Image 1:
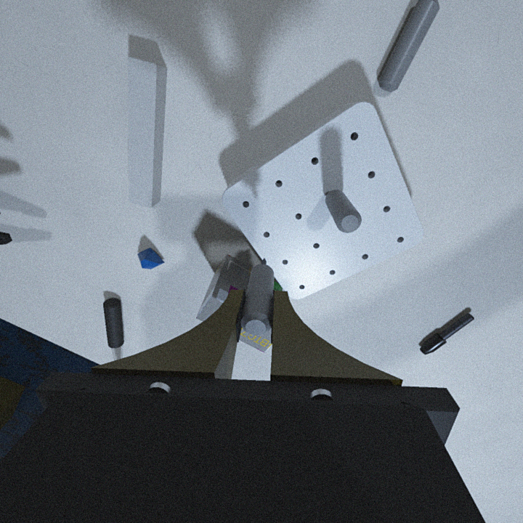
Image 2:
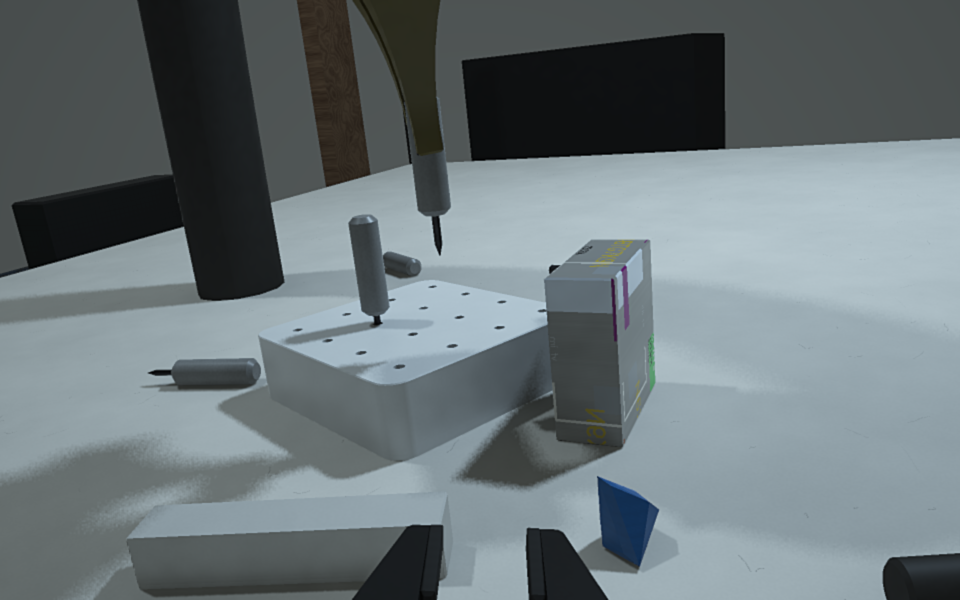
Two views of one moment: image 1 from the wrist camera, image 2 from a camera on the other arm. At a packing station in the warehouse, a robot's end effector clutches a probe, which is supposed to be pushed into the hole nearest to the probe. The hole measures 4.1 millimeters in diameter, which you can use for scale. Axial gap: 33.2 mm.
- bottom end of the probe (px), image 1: (264, 258)
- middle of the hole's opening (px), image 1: (266, 234)
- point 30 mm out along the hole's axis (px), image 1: (264, 256)
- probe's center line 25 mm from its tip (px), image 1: (261, 283)
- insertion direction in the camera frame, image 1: [0.05, -0.48, 0.87]
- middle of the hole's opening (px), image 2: (452, 346)
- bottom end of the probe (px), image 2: (439, 255)
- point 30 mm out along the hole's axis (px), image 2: (442, 264)
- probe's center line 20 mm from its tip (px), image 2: (433, 198)
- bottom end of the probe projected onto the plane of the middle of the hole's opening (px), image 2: (450, 345)
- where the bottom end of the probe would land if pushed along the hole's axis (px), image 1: (267, 234)
